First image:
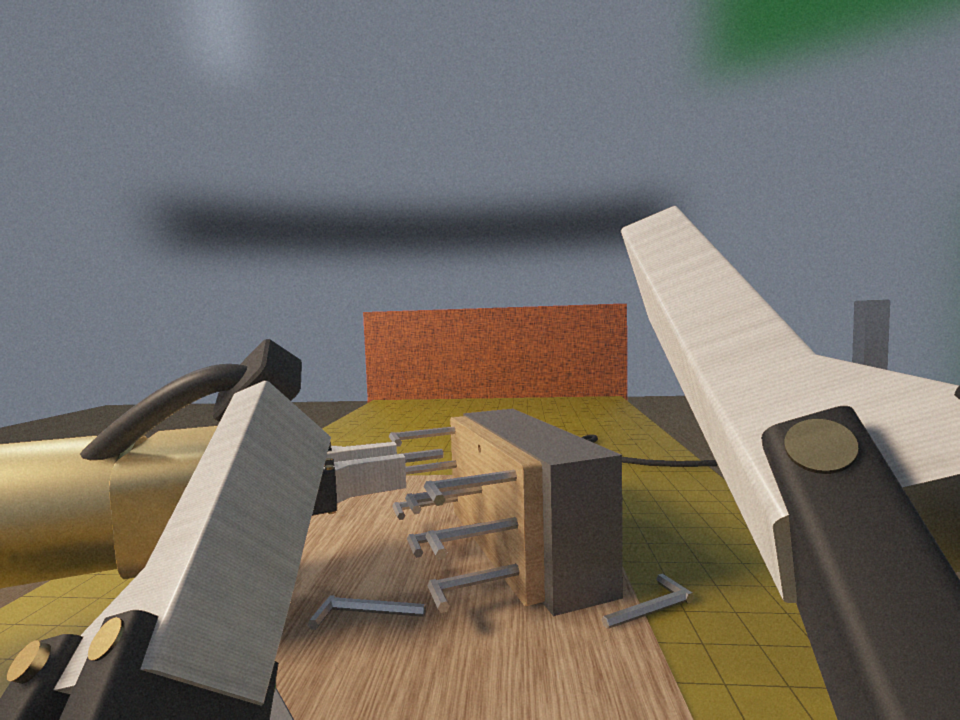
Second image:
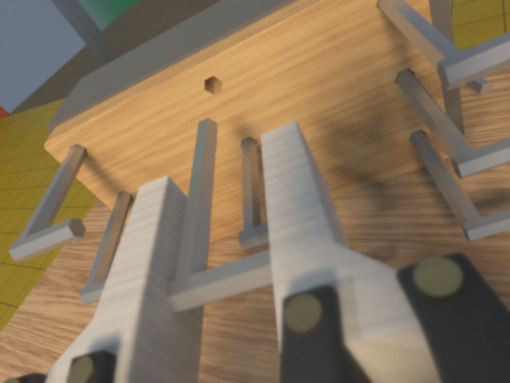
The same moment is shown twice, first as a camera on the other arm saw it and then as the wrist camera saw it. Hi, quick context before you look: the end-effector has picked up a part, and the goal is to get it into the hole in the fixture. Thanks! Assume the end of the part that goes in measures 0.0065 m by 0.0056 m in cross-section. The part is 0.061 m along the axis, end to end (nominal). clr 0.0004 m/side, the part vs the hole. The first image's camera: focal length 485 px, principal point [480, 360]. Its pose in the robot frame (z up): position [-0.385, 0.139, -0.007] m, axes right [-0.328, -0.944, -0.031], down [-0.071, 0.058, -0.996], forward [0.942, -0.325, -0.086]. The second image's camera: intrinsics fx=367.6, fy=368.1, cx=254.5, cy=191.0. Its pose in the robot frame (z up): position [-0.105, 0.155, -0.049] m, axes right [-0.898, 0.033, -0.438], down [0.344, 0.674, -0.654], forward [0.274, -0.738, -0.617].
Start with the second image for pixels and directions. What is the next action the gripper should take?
It's lined up and straight, so slide it straight in.
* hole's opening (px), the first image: [479, 448]
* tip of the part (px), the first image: [442, 453]
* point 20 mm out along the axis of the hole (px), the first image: [451, 452]
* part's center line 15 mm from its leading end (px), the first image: [421, 456]
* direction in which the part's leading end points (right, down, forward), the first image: [0.94, -0.06, 0.32]
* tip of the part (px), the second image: [208, 126]
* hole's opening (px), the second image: [213, 85]
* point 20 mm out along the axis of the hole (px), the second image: [210, 114]
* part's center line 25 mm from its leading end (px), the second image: [202, 179]
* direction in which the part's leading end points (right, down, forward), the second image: [-0.03, -0.68, 0.74]
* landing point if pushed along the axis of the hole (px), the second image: [212, 85]
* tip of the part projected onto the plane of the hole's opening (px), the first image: [479, 448]
